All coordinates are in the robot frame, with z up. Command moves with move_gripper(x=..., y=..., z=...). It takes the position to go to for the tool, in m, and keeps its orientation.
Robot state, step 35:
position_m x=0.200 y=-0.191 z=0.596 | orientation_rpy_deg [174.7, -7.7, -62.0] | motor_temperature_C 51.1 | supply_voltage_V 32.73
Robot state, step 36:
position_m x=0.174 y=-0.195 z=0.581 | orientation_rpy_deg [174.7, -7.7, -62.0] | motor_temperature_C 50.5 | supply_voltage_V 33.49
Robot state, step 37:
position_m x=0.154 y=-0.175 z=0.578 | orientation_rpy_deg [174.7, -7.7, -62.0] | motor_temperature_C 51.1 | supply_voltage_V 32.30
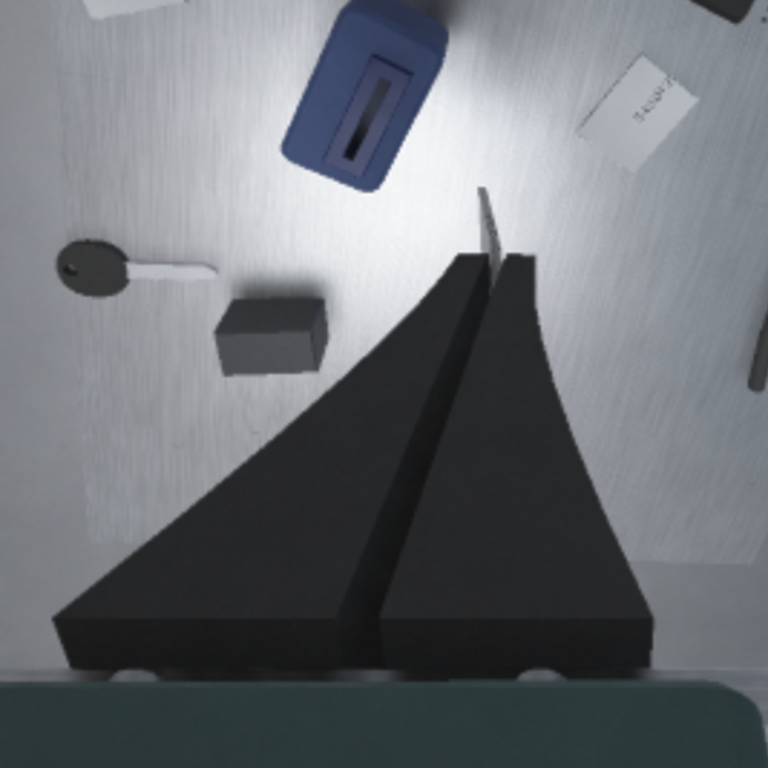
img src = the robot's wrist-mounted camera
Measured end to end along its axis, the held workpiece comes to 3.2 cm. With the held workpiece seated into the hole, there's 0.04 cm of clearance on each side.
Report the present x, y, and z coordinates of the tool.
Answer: x=0.154 y=-0.175 z=0.578
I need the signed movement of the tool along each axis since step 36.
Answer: x=-0.020 y=0.020 z=-0.003
